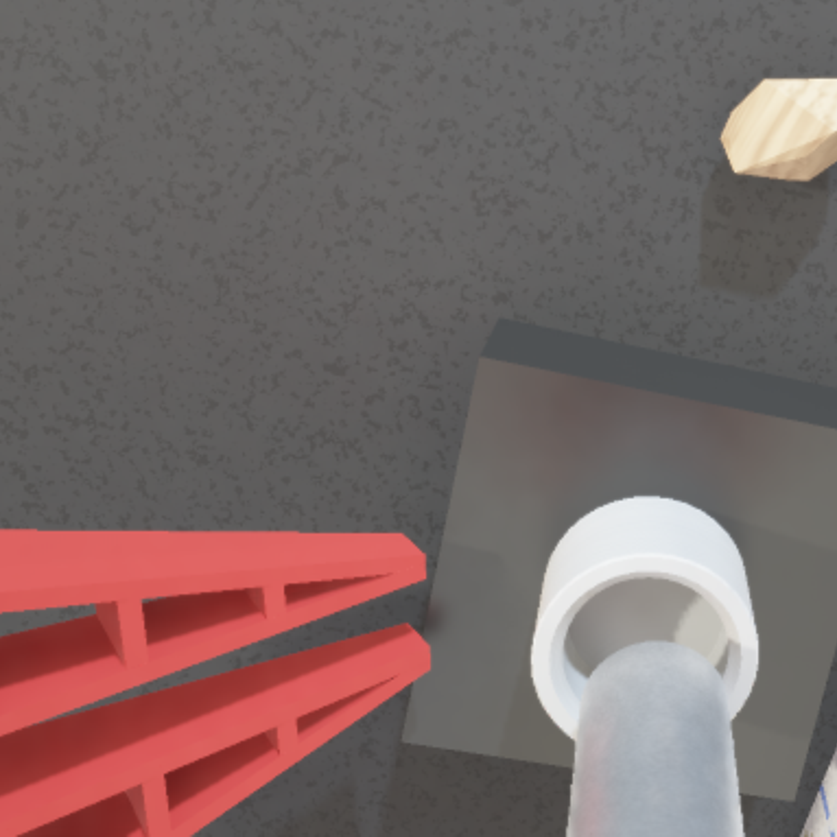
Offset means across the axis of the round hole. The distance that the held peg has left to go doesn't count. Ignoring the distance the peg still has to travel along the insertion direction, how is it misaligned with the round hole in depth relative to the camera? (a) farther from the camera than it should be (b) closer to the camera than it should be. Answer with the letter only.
a
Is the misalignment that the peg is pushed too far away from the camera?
Yes
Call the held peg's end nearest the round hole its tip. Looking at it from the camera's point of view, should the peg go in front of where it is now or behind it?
front
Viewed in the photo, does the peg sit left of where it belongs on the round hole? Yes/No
No
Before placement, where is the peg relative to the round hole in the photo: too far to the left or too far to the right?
It's too far to the right.
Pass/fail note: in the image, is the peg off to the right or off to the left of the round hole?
Off to the right
